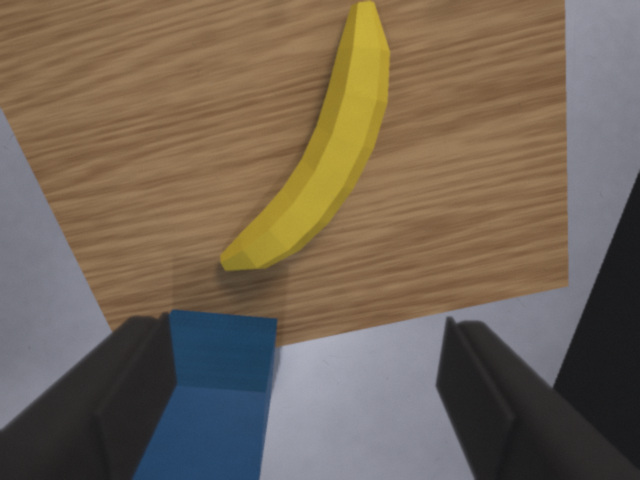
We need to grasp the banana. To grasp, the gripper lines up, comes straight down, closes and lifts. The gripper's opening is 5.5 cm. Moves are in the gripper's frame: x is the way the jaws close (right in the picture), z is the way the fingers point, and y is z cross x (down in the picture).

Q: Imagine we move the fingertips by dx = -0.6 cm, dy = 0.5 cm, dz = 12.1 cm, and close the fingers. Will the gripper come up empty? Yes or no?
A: No
